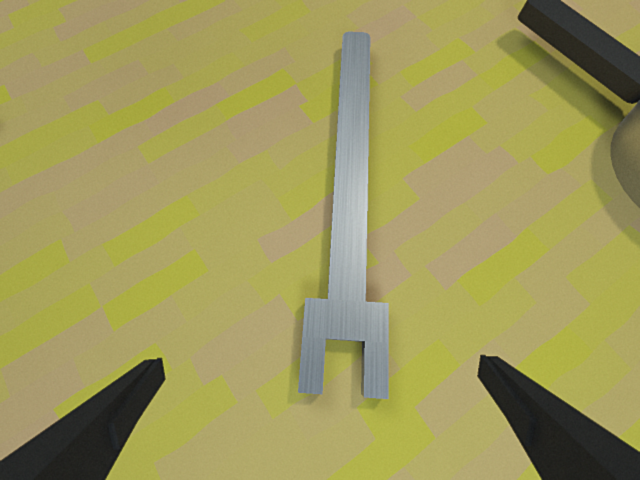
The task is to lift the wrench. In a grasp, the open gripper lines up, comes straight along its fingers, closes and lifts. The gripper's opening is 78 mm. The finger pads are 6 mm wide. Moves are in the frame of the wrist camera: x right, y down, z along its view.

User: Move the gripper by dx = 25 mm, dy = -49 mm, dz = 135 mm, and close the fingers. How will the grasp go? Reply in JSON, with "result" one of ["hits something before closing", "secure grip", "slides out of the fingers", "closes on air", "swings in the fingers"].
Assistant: {"result": "secure grip"}
